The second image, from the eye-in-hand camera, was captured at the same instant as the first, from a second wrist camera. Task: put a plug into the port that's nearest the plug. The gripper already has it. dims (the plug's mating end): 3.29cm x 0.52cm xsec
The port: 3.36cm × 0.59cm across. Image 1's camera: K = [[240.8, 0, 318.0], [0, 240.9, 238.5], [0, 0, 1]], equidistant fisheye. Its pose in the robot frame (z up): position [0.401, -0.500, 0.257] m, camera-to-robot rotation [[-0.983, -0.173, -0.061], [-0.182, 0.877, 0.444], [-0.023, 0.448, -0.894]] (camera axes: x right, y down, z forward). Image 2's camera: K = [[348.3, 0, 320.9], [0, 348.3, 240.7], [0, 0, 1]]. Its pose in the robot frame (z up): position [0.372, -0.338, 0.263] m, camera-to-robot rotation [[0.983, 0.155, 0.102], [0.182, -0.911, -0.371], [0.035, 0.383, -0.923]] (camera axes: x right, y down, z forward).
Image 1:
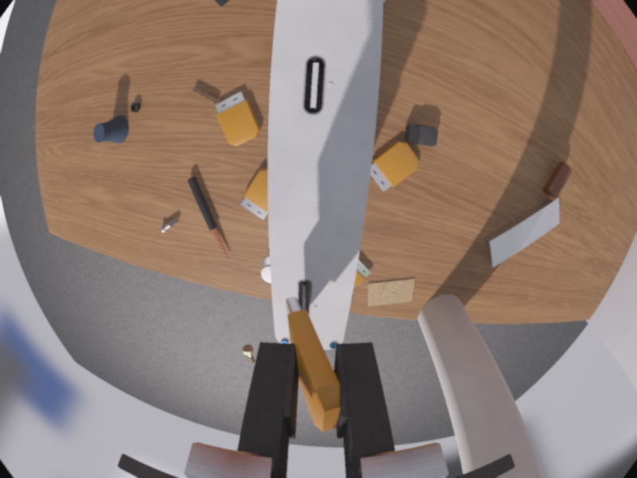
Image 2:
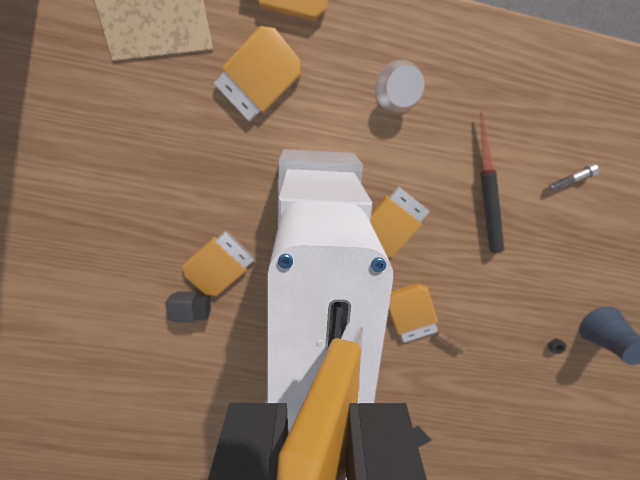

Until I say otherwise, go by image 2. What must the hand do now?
Tilt the plug's back end 19° right and 4° to the far side, pivoting on its leading end. Roll it 3° clockwise, as seen from its back end. Move the plug 4.3 mm left and 0.8 mm to the near side. Then guide it straight in.
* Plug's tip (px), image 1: (293, 321)
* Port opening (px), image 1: (303, 306)
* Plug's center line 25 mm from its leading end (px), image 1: (307, 363)
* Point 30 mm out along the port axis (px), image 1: (299, 352)
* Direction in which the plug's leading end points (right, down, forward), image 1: [-0.32, -0.45, 0.84]
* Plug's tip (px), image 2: (352, 367)
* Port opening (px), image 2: (336, 342)
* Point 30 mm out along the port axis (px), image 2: (344, 415)
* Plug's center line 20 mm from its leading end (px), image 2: (336, 416)
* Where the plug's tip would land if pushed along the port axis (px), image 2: (348, 343)
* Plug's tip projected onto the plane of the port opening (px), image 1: (295, 305)
